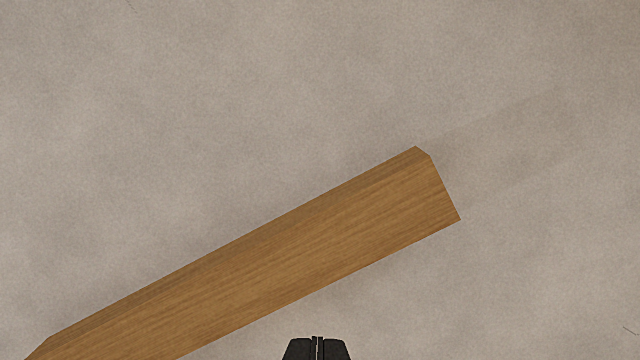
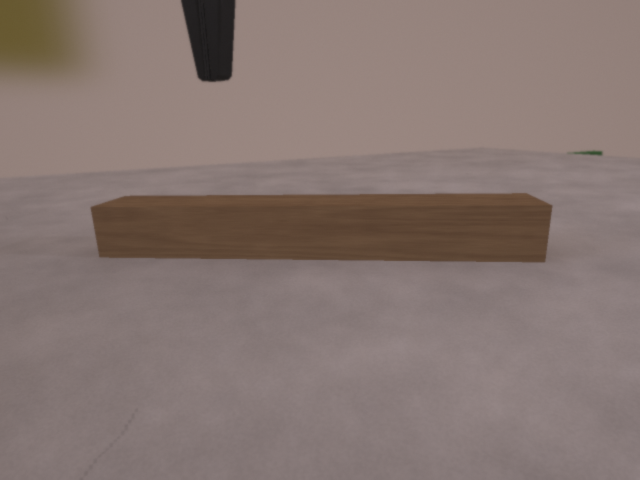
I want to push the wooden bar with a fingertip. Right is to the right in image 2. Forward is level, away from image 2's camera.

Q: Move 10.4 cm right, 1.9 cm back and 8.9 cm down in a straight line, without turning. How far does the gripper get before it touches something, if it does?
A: About 8.9 cm
